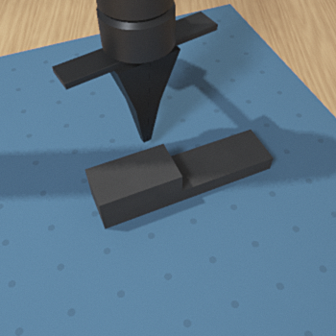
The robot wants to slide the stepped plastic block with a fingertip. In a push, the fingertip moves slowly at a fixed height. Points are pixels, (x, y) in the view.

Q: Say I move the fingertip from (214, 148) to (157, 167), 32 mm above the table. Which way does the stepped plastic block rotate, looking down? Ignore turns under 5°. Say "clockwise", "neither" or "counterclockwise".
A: neither
